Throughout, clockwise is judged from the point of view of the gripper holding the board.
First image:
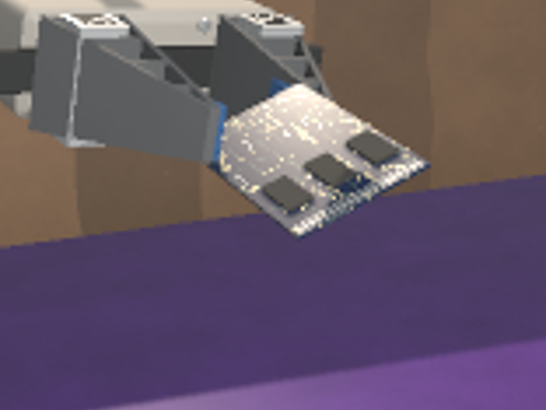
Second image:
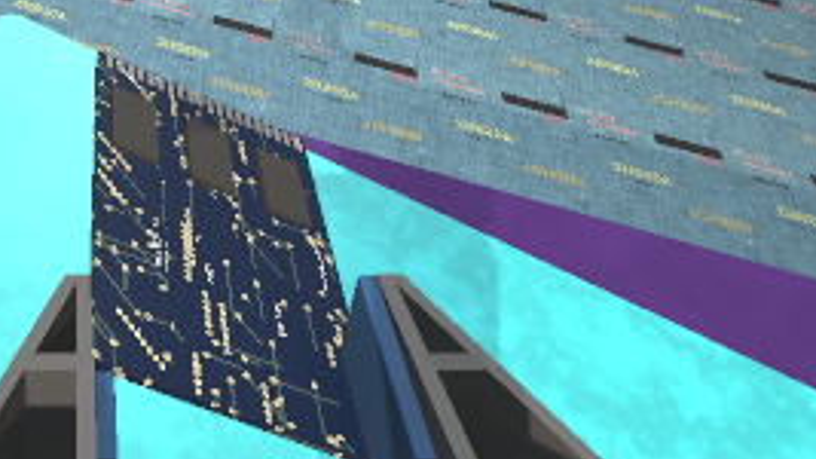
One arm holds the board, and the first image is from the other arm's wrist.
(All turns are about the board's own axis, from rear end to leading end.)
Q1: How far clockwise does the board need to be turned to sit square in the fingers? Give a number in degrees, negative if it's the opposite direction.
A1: -27
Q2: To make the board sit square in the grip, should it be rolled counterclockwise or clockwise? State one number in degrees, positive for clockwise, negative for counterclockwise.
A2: -27
